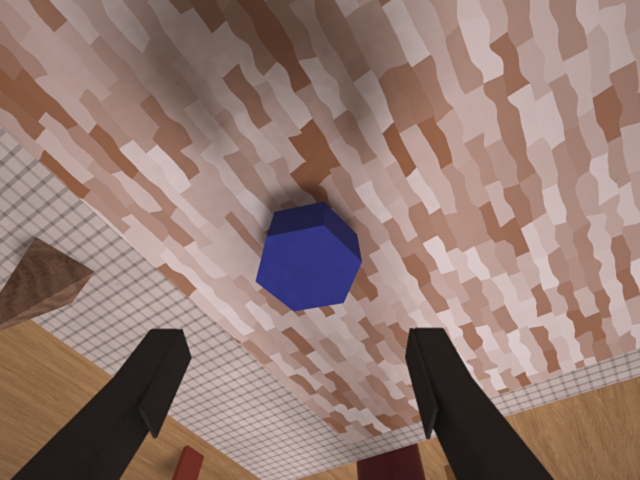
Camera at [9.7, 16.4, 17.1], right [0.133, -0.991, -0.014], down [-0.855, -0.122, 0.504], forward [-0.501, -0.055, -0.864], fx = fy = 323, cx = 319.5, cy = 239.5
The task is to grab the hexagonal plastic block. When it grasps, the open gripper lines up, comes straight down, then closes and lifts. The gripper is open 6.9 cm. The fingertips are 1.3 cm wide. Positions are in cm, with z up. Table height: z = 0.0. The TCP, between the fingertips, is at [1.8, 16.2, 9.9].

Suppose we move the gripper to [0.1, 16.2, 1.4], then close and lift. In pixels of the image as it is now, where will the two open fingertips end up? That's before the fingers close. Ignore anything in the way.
[245, 246] and [366, 245]

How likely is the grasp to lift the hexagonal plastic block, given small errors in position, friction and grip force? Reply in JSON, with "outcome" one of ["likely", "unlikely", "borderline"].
{"outcome": "likely"}

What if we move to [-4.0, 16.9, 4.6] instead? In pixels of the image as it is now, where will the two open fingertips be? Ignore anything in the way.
[219, 339] and [345, 338]

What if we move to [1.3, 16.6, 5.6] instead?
[215, 272] and [373, 271]

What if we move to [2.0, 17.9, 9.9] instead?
[132, 333] and [355, 332]

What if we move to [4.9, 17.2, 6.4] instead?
[189, 203] and [380, 201]

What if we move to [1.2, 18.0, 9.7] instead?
[135, 344] and [346, 344]

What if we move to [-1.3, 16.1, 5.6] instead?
[228, 316] and [372, 316]

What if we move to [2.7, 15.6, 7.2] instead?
[228, 271] and [413, 269]

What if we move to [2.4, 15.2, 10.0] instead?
[220, 334] and [447, 333]
